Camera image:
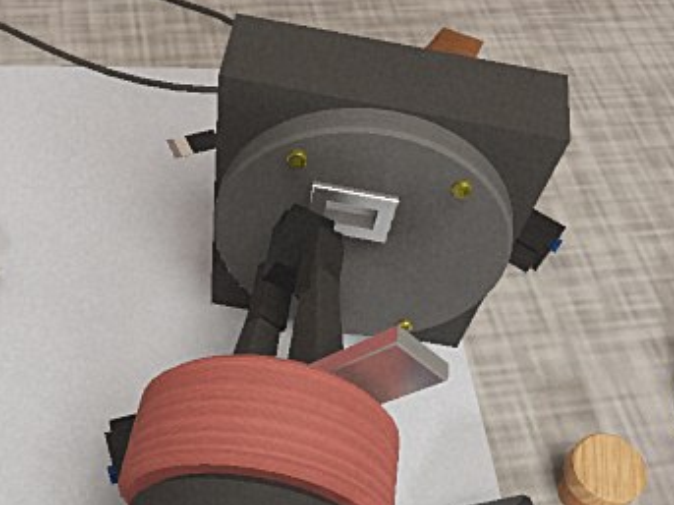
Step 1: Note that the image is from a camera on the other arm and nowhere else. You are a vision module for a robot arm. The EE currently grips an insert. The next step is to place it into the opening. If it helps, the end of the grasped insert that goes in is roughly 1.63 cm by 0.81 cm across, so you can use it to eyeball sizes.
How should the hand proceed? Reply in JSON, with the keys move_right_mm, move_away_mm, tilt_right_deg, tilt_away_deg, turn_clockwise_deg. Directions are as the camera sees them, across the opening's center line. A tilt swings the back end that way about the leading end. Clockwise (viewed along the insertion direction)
{"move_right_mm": 13.9, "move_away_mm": -4.3, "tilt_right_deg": 0, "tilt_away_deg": 0, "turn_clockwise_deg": -19}
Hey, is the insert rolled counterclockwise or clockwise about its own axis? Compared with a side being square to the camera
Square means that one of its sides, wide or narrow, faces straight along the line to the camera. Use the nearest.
clockwise
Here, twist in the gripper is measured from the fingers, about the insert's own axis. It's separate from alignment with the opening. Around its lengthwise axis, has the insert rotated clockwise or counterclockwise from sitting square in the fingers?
counterclockwise
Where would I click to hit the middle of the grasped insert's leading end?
(309, 218)
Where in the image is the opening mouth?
(350, 215)
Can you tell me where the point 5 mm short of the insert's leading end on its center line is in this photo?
(307, 229)
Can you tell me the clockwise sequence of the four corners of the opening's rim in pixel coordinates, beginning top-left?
(326, 200), (378, 210), (372, 229), (322, 220)
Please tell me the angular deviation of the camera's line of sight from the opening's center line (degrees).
46
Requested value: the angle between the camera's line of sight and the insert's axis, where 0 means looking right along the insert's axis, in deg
47
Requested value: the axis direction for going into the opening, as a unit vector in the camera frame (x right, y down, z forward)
[0.15, -0.87, 0.47]
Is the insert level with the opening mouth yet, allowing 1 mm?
yes
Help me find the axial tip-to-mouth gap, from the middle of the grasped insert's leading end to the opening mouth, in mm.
0
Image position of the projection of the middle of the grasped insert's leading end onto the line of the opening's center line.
(350, 215)
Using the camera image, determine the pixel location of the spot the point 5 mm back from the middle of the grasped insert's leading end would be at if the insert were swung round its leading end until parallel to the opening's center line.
(307, 229)
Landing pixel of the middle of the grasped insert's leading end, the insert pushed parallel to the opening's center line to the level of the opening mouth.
(309, 218)
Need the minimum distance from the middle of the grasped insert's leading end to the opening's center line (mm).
15
